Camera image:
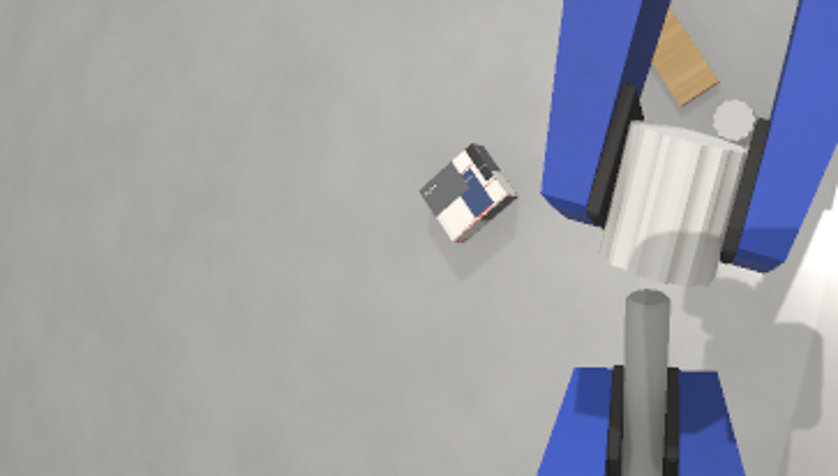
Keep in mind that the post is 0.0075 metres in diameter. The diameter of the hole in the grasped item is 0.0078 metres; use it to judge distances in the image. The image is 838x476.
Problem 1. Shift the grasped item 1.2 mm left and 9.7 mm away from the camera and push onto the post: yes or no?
No. Tilt the grasped item's back end 13° left and 6° towards the camera, pivoting on its leading end. Then make that move, and push it straight on.
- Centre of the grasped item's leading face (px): [656, 264]
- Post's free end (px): [648, 296]
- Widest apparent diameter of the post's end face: 38 px
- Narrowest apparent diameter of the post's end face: 15 px
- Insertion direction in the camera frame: [0.00, 0.92, 0.39]
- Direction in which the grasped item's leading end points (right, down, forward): [-0.23, 0.93, 0.29]
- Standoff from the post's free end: 9.5 mm
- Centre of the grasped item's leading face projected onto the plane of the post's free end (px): [654, 322]
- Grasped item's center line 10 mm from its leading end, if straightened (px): [658, 200]
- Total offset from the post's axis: 9.8 mm
